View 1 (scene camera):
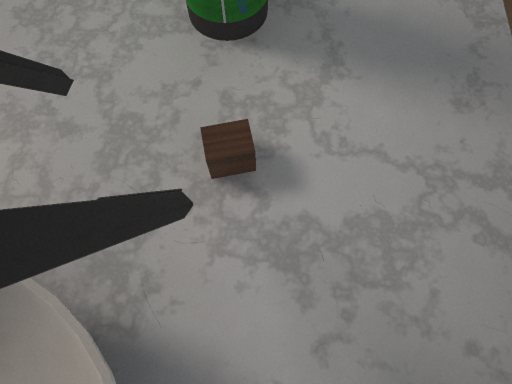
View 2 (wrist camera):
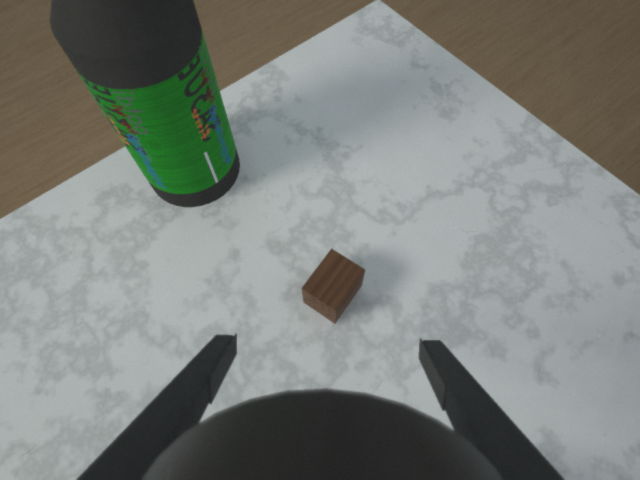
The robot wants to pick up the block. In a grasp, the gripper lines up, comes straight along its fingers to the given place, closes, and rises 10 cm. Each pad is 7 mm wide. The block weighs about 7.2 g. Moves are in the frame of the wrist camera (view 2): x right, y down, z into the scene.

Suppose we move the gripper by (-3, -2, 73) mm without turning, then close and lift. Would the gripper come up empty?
Yes.

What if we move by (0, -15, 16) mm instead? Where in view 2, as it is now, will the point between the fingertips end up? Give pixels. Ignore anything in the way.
(326, 297)

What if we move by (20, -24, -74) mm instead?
(449, 310)

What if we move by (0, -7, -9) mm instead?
(328, 331)
